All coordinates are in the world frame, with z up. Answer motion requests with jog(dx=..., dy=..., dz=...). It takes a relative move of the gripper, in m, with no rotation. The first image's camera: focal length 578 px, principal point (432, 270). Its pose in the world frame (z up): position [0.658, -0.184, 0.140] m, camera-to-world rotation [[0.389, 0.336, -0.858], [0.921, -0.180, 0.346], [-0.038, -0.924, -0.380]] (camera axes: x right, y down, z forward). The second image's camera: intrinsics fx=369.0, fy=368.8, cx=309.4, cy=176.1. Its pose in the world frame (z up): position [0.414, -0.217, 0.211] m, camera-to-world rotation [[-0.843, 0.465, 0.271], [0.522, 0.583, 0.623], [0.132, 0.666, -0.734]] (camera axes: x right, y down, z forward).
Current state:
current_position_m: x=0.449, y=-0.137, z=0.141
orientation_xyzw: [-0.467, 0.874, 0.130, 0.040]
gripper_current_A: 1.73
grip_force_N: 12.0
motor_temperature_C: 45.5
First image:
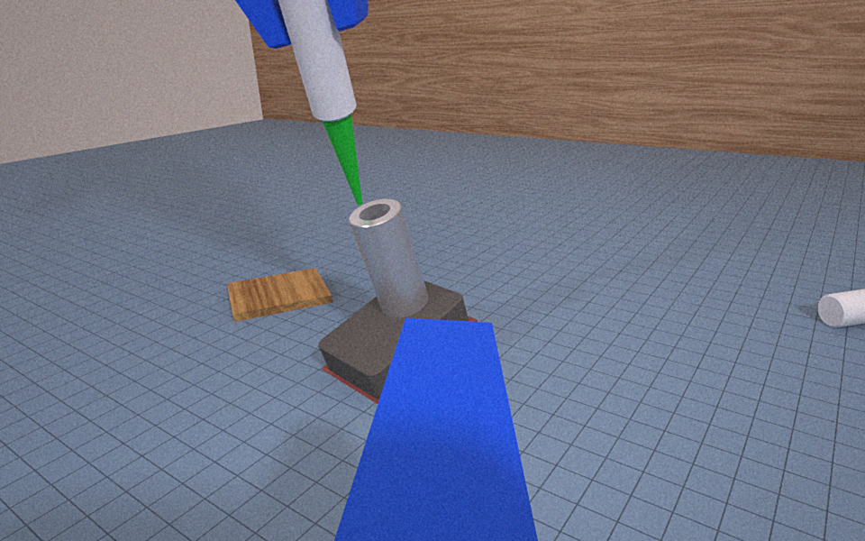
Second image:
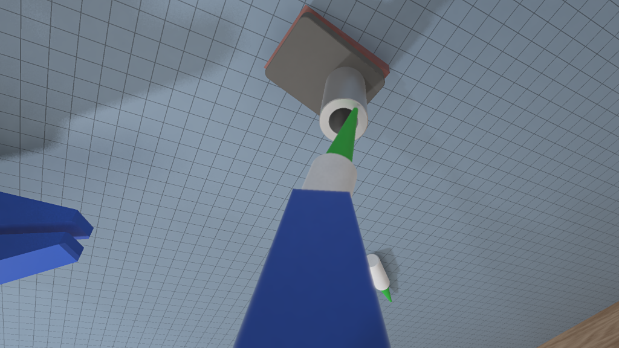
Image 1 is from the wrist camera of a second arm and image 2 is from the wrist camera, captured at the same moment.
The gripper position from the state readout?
x=0.449, y=-0.137, z=0.141
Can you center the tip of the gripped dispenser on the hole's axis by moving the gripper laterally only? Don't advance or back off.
jog(dx=0.008, dy=0.003, dz=0.000)
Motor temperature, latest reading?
45.5 C
